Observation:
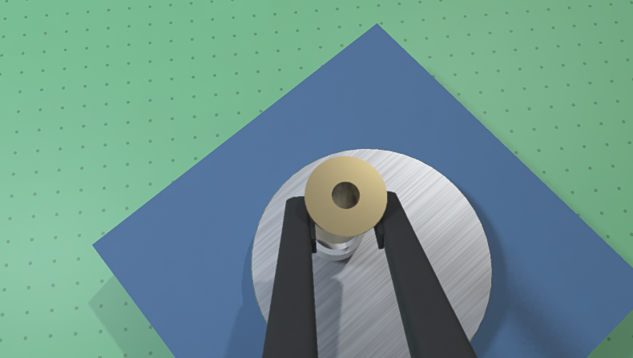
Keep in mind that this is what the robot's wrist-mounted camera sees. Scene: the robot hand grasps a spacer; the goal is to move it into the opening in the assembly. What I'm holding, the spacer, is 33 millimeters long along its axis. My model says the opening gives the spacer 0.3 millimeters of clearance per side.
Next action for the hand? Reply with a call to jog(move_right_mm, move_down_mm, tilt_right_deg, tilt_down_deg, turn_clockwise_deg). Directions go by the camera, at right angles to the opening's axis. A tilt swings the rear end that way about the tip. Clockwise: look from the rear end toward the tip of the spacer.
jog(0.1, 0.0, -1, -1, 0)
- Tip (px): [336, 219]
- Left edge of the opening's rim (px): [311, 225]
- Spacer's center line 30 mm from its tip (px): [344, 198]
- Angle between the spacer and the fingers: 47°
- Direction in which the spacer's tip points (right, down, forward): [-0.01, 0.27, 0.96]
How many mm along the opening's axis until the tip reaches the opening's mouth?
Hard to tell when looking along the axis: roughly 7 to 26 mm. A look from the side would help.
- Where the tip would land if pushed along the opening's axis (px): [335, 225]
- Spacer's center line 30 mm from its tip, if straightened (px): [342, 195]
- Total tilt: 2°
